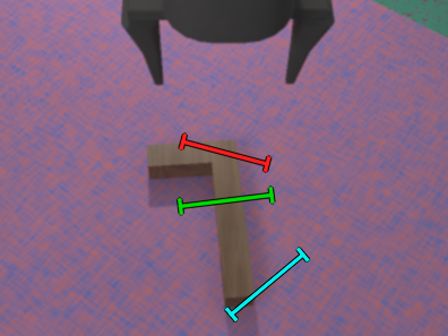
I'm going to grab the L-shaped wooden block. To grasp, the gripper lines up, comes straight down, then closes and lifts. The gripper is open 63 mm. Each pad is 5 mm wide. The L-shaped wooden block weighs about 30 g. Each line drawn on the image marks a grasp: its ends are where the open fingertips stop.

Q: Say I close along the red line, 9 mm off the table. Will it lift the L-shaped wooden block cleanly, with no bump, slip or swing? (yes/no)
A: no
